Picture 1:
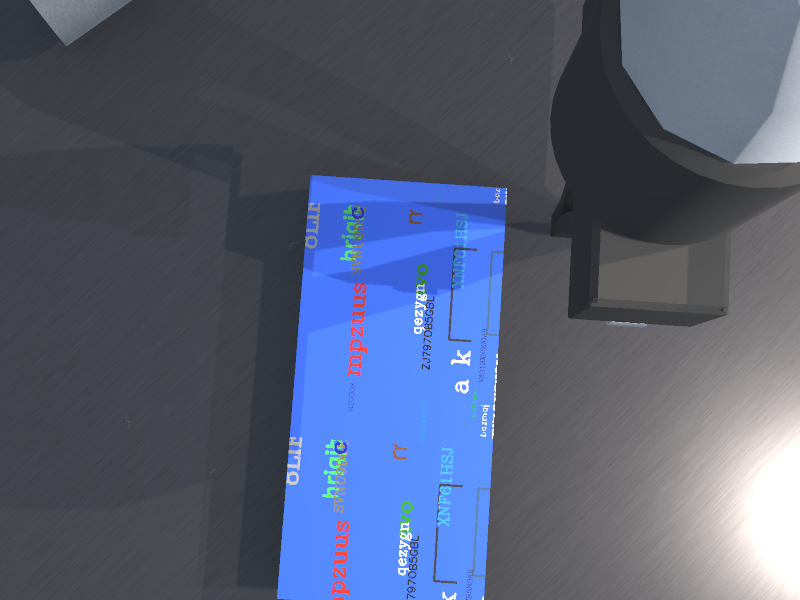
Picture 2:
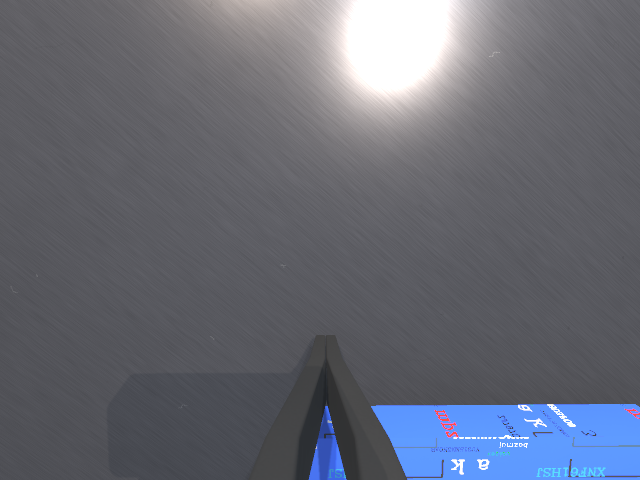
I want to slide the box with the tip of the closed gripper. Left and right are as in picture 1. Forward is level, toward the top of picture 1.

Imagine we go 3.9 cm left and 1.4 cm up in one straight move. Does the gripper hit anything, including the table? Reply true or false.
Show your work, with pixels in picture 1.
Path of the gripper's tip: [576, 227] to [484, 219]
Height above the table: 0.8 cm to 2.2 cm
After 2.2 cm, a finger hits the box at [502, 223].
Answer: true
